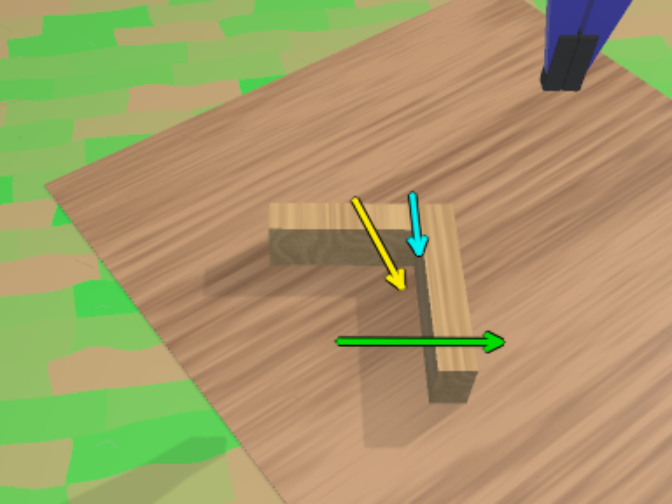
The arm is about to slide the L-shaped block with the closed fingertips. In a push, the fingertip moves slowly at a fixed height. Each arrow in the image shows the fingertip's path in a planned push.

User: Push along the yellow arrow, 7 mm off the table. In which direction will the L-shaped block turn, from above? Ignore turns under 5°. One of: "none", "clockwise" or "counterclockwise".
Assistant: none
